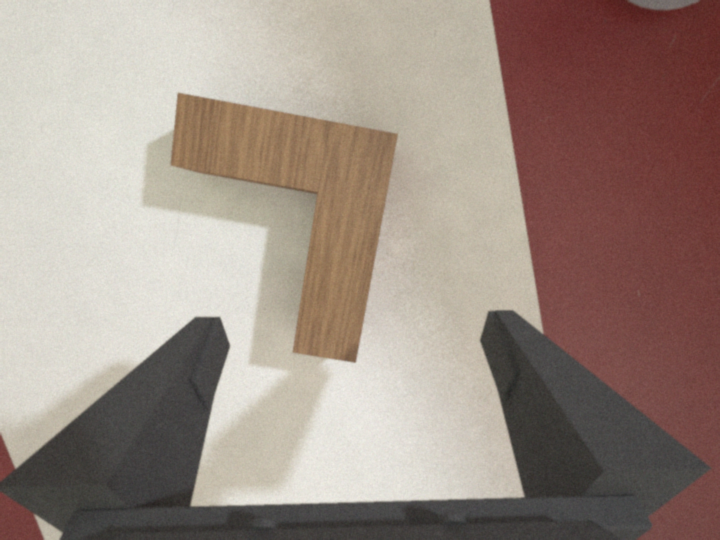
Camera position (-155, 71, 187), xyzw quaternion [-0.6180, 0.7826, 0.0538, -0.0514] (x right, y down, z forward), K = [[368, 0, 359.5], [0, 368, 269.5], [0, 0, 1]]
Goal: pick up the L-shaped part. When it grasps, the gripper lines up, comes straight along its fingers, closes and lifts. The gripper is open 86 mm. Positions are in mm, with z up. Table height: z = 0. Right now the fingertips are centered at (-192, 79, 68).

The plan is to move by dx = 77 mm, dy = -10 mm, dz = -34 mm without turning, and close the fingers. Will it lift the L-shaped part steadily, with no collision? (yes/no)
no

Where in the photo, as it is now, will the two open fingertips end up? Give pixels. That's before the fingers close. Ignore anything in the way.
(226, 115) and (443, 112)

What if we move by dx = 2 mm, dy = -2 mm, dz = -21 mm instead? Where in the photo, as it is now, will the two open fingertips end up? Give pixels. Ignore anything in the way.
(248, 308) and (468, 303)

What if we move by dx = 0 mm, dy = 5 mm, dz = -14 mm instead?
(226, 322) and (458, 317)
